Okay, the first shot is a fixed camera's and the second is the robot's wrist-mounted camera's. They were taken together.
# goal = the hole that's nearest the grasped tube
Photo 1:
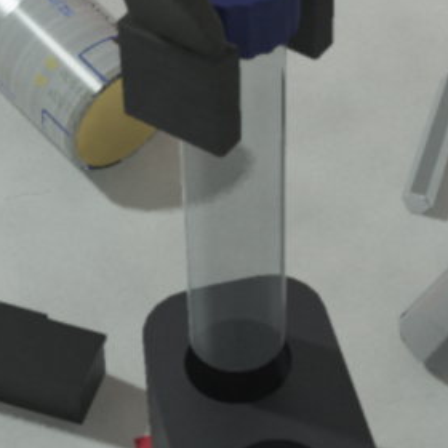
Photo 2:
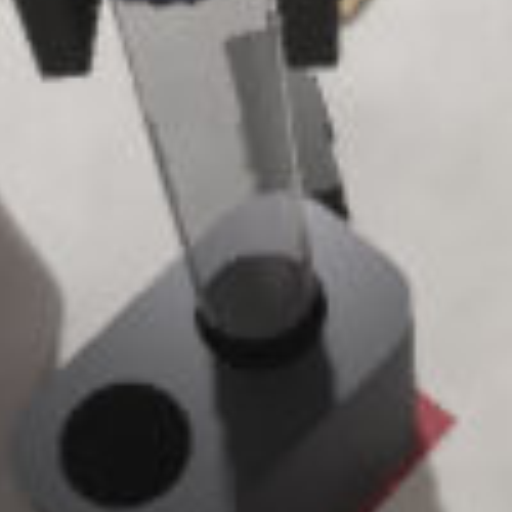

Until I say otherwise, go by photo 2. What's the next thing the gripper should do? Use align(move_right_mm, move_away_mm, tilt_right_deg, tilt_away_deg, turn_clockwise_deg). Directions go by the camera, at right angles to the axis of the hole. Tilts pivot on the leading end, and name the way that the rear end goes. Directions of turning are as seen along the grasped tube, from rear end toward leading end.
align(0.0, 0.0, 0, 0, 0)

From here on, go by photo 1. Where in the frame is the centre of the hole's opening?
x=238, y=360

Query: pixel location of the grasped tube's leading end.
x=237, y=336

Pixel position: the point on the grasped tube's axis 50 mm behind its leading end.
x=233, y=153

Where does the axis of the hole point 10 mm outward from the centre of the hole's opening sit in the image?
x=237, y=327

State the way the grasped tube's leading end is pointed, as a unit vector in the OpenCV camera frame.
[-0.05, 0.75, 0.66]

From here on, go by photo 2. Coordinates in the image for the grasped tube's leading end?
x=255, y=288

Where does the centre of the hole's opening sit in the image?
x=261, y=310

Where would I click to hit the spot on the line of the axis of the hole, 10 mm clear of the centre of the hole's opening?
x=254, y=280

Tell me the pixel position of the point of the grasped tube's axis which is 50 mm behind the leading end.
x=213, y=97

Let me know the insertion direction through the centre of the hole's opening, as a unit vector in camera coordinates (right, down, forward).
[-0.07, 0.41, 0.91]

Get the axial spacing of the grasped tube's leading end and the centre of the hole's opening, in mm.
7.3 mm

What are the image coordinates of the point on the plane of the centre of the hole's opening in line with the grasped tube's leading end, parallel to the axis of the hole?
x=261, y=310

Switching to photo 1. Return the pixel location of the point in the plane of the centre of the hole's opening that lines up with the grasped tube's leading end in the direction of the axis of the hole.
x=238, y=360

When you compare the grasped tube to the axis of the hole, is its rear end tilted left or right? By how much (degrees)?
0°
